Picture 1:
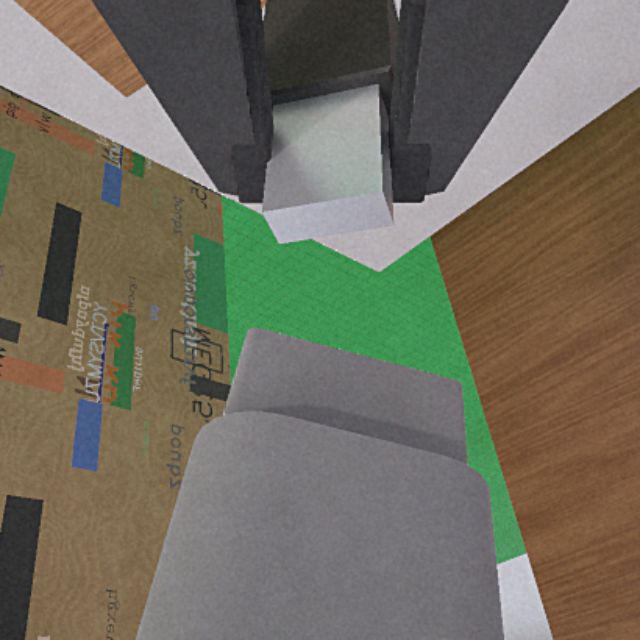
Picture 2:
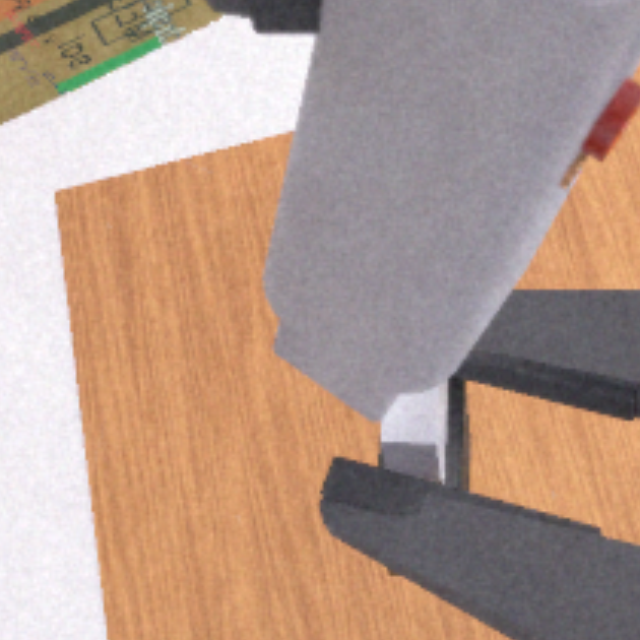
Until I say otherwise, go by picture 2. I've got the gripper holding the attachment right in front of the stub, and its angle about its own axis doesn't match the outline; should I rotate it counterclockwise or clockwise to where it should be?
Rotate it 30° counterclockwise.
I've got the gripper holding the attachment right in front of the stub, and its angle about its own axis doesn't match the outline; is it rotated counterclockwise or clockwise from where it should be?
It's rotated 30° clockwise from where it should be.
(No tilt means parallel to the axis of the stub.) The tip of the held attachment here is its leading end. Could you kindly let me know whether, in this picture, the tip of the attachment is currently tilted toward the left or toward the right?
The tip is tilted toward the left.
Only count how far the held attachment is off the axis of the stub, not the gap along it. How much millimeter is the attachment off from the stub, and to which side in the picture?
2.3 mm to the left
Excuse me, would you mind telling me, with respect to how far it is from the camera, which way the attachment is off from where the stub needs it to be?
Too near the camera
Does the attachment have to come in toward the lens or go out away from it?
out
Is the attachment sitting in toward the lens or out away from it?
in
